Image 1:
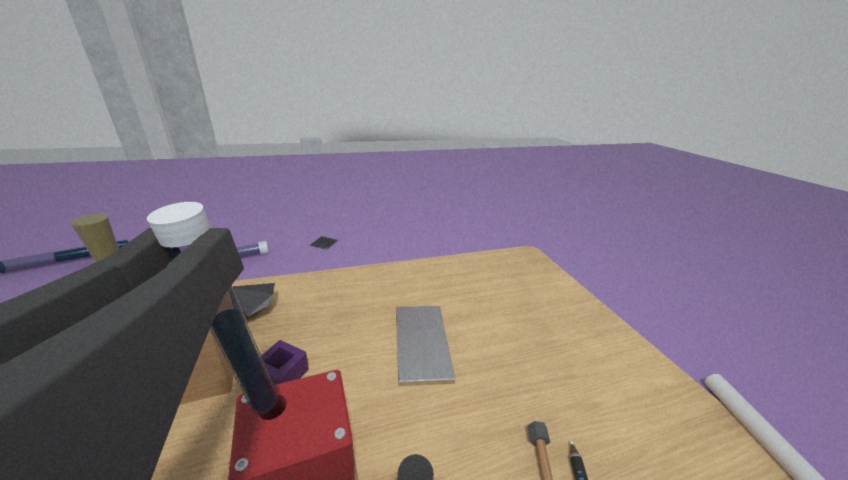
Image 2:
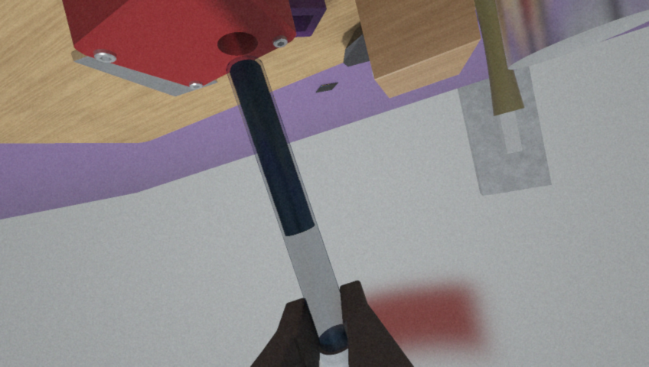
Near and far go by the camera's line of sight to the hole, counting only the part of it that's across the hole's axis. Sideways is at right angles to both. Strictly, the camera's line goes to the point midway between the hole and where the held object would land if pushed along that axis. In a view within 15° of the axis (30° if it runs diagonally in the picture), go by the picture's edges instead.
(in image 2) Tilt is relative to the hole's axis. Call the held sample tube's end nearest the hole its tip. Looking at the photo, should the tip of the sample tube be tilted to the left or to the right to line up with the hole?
To the right.

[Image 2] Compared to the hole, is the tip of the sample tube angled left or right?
Left.

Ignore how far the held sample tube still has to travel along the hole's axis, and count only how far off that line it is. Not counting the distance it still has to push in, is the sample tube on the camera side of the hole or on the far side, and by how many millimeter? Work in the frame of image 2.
On the camera side, 3 mm.

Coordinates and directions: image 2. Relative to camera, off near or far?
Near

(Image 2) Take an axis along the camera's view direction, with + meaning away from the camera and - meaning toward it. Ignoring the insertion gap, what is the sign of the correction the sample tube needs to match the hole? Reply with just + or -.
+
